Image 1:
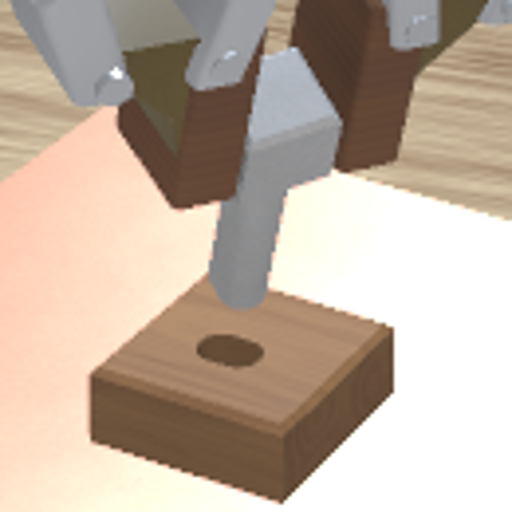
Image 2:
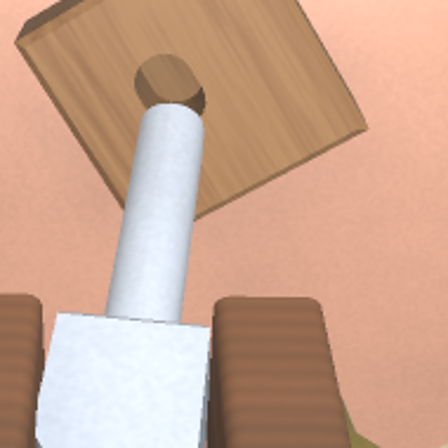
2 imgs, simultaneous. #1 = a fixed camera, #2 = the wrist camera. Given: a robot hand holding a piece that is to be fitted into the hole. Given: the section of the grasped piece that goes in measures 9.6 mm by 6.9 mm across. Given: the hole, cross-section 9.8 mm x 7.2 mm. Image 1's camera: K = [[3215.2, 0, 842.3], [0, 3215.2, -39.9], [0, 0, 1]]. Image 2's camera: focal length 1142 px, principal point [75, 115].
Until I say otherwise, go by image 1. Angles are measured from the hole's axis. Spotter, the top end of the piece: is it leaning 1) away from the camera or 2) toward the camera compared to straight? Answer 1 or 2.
2
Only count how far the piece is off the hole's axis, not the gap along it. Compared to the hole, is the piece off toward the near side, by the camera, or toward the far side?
Toward the near side, 1.0 mm.
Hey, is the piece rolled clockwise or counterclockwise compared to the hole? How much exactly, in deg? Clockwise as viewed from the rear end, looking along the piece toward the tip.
clockwise, 32°
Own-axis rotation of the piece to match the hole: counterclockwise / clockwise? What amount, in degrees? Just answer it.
counterclockwise, 32°
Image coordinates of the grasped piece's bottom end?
[237, 281]
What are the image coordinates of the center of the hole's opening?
[230, 350]
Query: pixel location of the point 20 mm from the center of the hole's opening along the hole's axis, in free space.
[230, 229]
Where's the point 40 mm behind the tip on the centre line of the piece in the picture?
[270, 110]
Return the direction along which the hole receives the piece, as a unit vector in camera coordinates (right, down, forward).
[-0.09, 0.90, 0.44]
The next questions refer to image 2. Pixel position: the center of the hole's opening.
[170, 91]
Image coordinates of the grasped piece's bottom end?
[171, 135]
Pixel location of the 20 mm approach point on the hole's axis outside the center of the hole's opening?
[167, 148]
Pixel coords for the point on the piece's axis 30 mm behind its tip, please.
[136, 360]
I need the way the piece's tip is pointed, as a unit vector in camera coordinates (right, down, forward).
[0.17, -0.67, 0.72]
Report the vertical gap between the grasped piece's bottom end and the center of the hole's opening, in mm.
12.1 mm
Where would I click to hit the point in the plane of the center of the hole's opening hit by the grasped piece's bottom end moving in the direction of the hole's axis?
[172, 102]
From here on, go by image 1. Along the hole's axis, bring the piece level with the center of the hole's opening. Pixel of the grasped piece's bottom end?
[236, 354]
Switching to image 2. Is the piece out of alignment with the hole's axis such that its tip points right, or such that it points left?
right
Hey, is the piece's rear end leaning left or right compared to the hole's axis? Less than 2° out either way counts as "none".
left
